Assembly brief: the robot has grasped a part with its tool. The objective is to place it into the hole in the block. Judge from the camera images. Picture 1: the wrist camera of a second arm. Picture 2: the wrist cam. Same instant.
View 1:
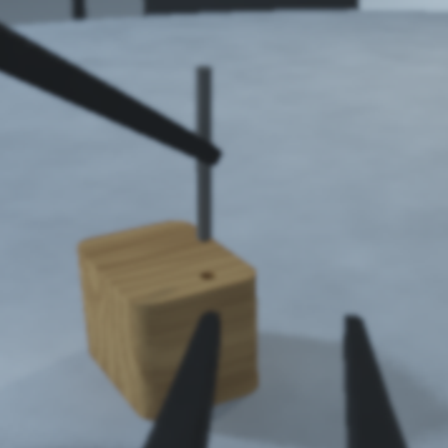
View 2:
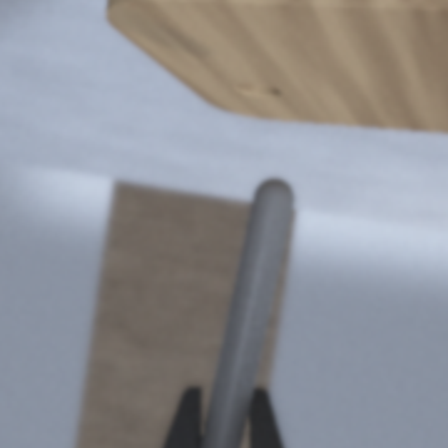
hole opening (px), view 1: x=208, y=275
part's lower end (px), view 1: x=204, y=241
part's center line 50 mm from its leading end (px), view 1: x=203, y=95
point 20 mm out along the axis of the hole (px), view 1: x=206, y=219
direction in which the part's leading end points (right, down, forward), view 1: [-0.02, 0.88, 0.47]
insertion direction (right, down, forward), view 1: [0.01, 0.91, 0.42]
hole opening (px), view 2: x=257, y=90
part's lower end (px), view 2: x=278, y=178
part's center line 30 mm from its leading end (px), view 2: x=228, y=410
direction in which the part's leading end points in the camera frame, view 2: [0.21, -0.98, -0.07]
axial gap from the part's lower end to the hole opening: 10 mm
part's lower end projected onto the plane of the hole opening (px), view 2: x=291, y=94
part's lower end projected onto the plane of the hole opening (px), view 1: x=205, y=270
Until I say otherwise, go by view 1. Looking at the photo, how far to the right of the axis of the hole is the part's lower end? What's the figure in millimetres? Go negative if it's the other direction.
-1
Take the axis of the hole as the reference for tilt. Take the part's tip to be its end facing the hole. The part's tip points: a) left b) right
a
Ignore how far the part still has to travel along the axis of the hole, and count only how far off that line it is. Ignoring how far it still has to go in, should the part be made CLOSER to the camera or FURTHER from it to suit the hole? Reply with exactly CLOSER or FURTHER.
CLOSER
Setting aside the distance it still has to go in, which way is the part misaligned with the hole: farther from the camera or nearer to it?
Farther
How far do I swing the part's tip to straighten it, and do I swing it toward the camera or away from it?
3°, toward the camera
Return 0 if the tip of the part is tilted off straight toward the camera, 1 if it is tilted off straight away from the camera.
1
